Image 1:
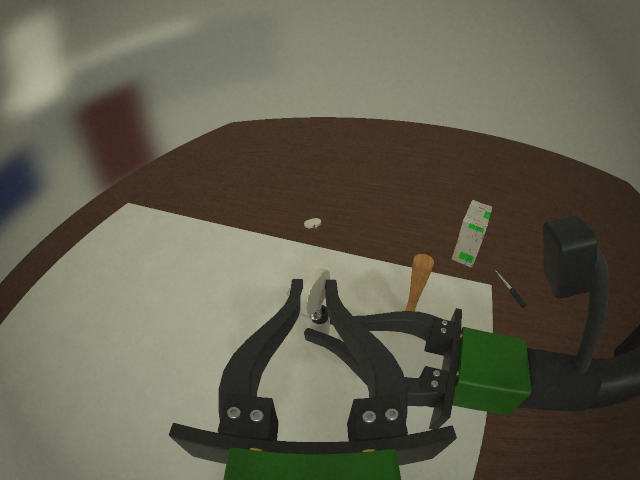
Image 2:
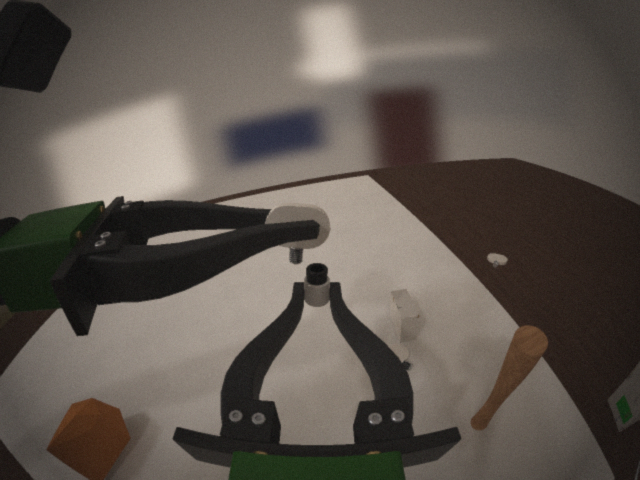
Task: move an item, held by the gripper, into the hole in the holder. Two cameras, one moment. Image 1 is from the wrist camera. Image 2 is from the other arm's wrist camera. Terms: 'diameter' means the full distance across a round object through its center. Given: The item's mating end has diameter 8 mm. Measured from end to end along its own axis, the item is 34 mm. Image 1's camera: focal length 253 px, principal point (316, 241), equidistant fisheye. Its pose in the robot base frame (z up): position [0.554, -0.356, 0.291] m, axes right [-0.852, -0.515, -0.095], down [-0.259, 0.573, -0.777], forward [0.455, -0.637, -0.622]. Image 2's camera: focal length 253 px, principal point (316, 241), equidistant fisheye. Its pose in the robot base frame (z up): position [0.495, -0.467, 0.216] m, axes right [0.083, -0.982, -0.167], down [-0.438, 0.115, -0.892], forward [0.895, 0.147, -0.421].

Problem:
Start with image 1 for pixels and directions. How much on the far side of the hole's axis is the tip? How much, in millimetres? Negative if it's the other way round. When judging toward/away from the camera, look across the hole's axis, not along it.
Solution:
-12.1
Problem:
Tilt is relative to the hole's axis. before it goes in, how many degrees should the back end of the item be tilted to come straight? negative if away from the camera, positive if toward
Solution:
+5°
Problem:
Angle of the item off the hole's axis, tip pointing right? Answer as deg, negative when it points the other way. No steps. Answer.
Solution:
-1
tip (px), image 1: (315, 316)
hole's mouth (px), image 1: (319, 310)
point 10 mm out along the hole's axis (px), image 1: (319, 300)
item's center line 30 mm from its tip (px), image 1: (316, 280)
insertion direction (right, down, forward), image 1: [0.01, 0.86, 0.51]
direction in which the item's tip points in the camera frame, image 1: [-0.01, 0.90, 0.43]
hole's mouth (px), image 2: (316, 268)
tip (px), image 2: (295, 261)
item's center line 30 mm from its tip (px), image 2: (298, 211)
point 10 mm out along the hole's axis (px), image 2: (316, 253)
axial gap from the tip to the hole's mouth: 6.4 mm
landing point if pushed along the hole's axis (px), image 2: (296, 270)
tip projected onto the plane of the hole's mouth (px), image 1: (315, 322)
